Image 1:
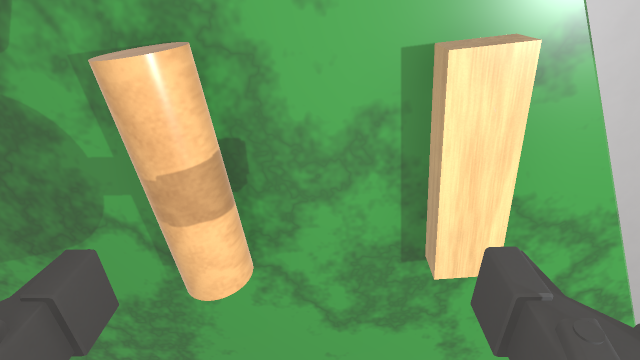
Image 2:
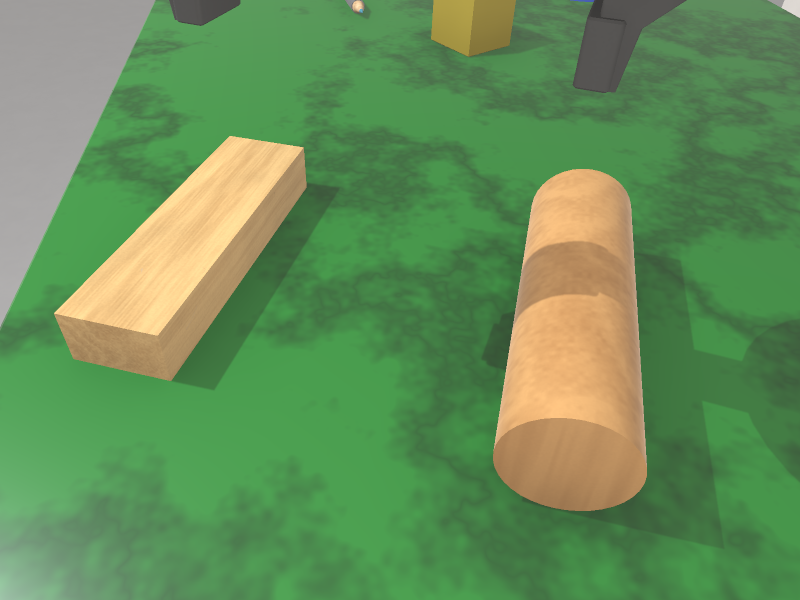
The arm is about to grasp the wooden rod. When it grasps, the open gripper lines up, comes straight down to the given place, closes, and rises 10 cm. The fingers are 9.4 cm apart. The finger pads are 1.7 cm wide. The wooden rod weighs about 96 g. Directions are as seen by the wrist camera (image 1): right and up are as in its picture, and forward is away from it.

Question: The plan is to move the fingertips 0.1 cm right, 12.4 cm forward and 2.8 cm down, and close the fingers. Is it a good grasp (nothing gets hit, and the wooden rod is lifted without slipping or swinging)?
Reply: No

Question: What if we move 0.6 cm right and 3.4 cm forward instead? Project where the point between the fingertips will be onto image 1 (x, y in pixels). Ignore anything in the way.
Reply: (315, 250)

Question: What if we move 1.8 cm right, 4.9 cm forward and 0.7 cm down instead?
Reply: (347, 259)

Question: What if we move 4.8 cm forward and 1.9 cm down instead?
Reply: (300, 290)

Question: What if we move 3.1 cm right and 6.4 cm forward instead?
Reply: (373, 236)
